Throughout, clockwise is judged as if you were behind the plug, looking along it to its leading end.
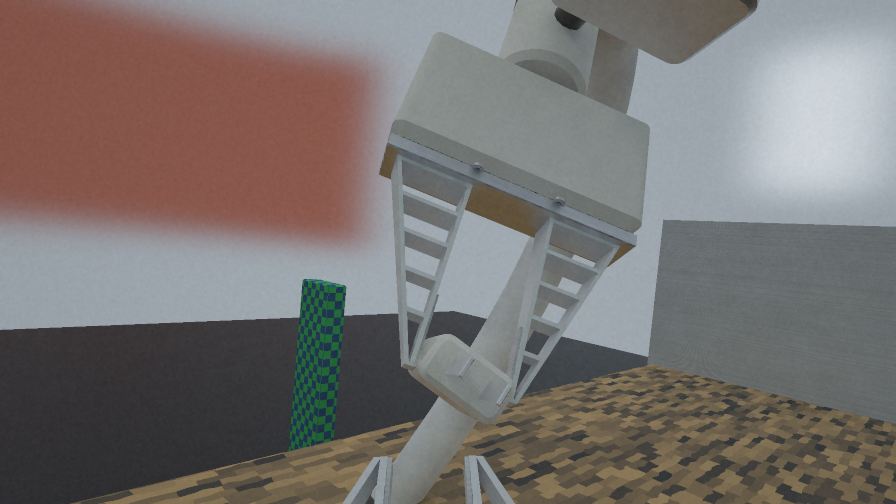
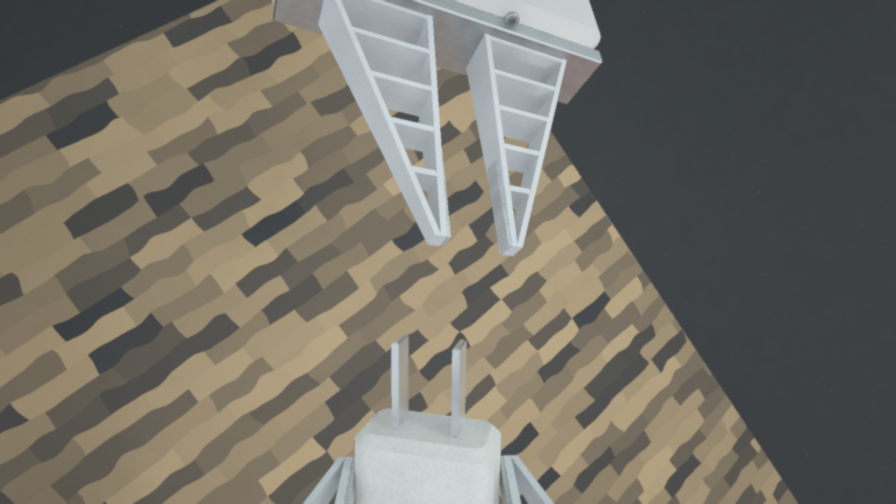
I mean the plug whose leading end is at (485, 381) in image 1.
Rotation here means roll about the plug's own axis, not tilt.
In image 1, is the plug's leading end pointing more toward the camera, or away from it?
toward
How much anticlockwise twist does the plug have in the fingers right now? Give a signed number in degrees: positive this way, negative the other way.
16
